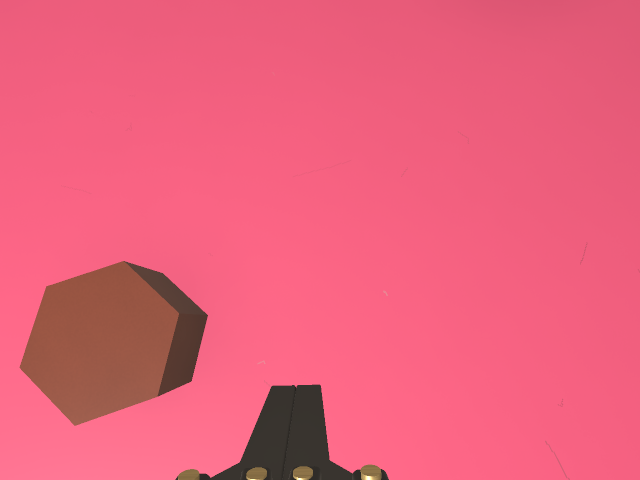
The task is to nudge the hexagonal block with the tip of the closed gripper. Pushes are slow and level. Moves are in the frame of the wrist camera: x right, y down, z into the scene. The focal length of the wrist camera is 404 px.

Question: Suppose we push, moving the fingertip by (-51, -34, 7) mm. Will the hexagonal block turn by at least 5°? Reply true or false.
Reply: true

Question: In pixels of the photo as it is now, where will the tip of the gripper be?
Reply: (165, 301)

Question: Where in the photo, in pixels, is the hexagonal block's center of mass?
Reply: (125, 338)

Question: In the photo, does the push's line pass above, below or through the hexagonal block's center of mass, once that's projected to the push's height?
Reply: Above it

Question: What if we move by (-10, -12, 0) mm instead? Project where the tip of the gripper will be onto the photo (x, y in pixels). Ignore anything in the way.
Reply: (269, 365)
